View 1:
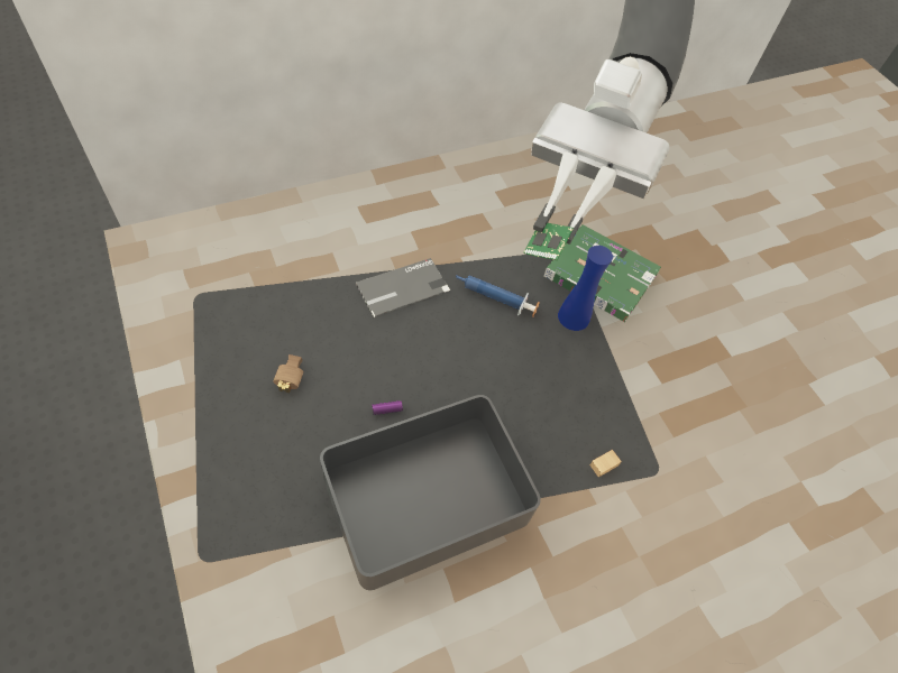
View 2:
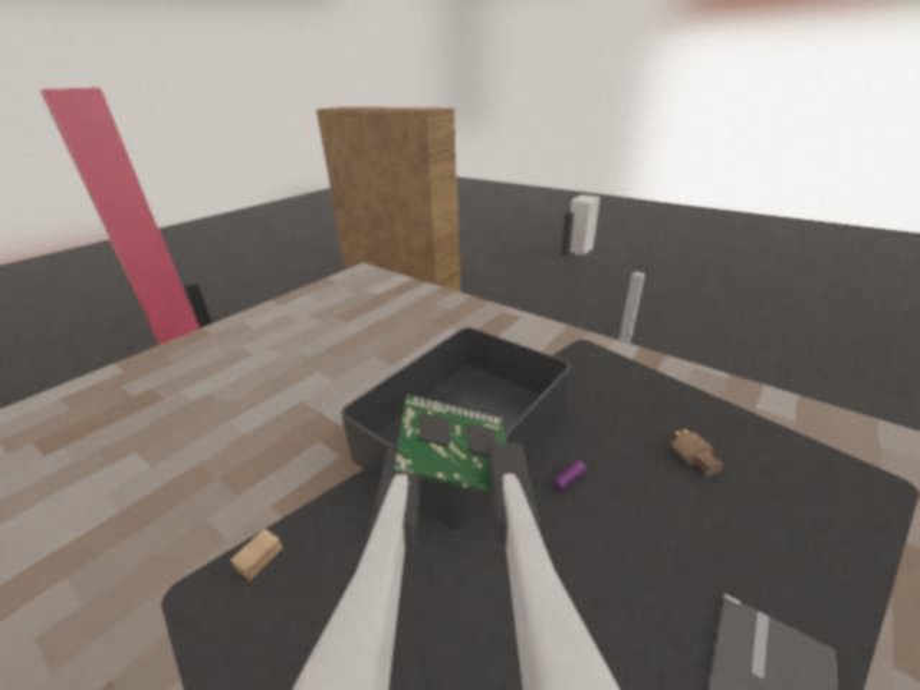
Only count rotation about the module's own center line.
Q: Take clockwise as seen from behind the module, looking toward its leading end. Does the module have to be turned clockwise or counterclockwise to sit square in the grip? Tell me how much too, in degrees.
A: counterclockwise, 17°
